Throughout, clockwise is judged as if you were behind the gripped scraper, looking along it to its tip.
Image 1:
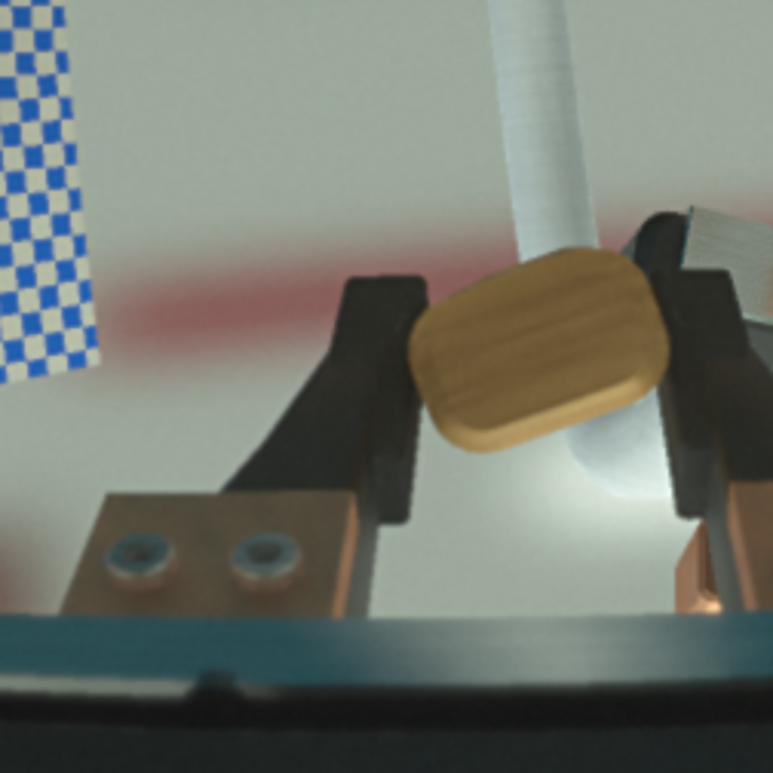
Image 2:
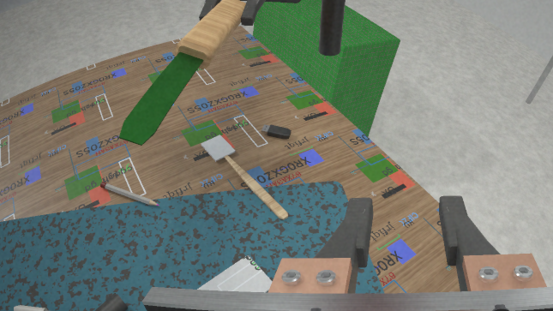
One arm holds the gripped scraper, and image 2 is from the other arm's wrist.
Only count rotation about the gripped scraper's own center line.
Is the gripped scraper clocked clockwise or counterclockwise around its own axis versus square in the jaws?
counterclockwise
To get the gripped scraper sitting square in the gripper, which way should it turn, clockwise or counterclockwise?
clockwise
